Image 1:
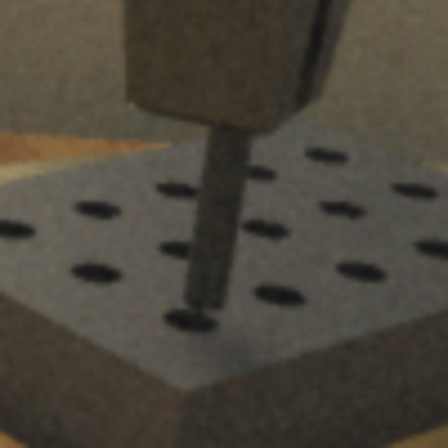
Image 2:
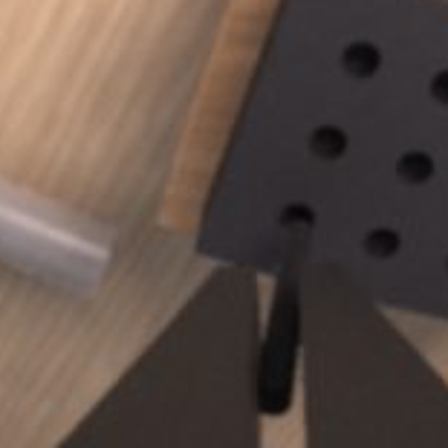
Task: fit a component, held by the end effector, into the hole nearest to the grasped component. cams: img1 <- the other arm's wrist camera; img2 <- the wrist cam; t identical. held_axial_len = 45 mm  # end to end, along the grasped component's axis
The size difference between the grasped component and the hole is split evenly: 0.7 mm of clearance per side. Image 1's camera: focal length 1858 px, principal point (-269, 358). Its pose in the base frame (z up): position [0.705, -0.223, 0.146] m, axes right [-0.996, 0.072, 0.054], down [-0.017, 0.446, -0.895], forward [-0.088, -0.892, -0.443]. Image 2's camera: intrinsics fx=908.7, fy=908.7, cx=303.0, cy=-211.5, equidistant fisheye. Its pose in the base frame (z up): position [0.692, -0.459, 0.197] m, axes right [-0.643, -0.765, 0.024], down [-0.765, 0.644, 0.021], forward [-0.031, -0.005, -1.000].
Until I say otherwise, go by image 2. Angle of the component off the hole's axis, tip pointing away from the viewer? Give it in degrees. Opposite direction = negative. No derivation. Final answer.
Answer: 0
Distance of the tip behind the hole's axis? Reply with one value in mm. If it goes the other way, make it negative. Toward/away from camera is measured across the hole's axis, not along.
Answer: 1.1
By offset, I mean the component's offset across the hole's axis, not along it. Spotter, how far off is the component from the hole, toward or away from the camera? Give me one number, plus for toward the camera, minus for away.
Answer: -1.1 mm
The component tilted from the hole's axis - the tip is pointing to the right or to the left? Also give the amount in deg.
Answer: Right, 5 degrees
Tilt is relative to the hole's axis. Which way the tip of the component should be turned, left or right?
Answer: It should be turned to the left.
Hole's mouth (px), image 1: (190, 321)
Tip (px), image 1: (204, 301)
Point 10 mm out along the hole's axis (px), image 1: (204, 241)
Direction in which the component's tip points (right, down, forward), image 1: [-0.01, 0.86, 0.51]
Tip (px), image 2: (298, 233)
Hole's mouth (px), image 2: (296, 219)
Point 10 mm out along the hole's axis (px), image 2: (297, 248)
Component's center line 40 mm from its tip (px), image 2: (276, 379)
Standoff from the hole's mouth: 2.7 mm
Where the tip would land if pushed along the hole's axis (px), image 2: (298, 225)
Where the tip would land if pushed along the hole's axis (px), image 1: (200, 323)
